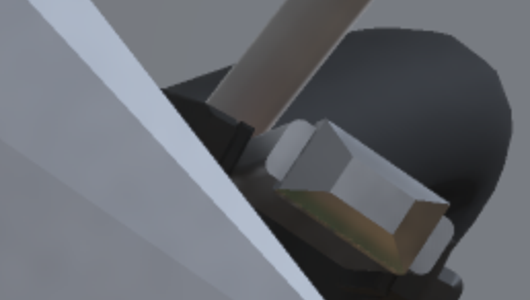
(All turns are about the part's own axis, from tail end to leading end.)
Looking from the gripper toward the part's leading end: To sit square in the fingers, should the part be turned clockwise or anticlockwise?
clockwise
